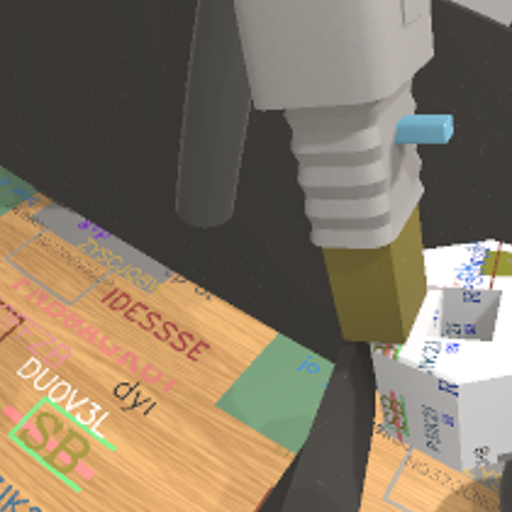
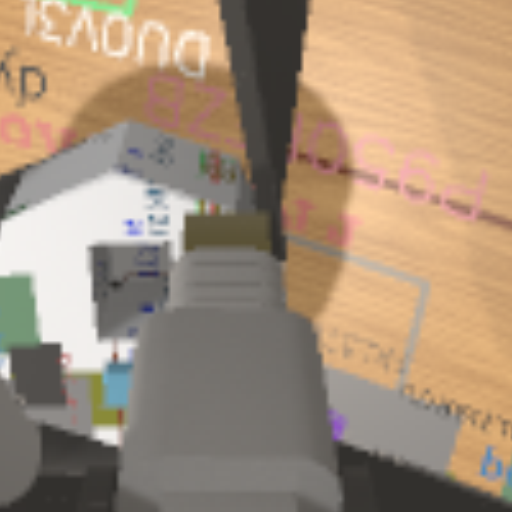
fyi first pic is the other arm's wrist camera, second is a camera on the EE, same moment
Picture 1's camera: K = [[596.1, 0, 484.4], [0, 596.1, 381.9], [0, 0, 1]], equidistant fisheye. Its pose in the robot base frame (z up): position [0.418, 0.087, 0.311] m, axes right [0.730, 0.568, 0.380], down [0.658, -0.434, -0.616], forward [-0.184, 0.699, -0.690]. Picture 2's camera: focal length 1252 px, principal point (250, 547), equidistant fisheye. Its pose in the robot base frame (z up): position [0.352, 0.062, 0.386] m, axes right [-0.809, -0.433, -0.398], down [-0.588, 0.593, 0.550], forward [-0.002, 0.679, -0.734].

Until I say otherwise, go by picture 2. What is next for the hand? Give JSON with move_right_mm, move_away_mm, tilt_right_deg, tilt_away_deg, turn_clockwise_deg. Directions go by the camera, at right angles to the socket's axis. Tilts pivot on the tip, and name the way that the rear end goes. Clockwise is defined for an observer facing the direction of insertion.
{"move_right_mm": -12.5, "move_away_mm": 7.6, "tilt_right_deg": -1, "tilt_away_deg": 1, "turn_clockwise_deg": -3}
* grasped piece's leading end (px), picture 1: (387, 316)
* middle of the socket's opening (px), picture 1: (465, 312)
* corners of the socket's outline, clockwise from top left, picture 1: (442, 286), (502, 290), (492, 341), (426, 336)
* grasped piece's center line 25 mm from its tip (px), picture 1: (367, 194)
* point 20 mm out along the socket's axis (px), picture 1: (462, 218)
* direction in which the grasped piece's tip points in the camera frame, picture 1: [0.03, 0.71, 0.70]
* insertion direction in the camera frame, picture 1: [0.01, 0.72, 0.69]
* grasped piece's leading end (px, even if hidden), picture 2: (225, 261)
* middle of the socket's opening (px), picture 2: (133, 292)
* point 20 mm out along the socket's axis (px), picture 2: (121, 359)
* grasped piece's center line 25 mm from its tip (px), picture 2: (225, 341)
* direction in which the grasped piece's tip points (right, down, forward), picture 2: [-0.02, -0.60, 0.80]
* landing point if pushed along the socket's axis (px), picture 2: (225, 255)
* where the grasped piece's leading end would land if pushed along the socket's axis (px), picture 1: (388, 325)

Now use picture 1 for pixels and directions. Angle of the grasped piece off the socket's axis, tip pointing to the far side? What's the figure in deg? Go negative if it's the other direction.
1
